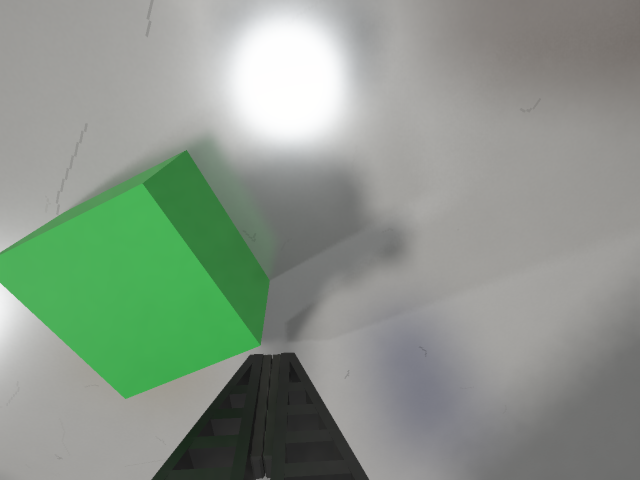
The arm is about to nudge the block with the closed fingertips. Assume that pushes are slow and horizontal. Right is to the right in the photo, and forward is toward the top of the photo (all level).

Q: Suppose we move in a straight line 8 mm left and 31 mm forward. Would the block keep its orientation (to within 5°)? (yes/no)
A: no
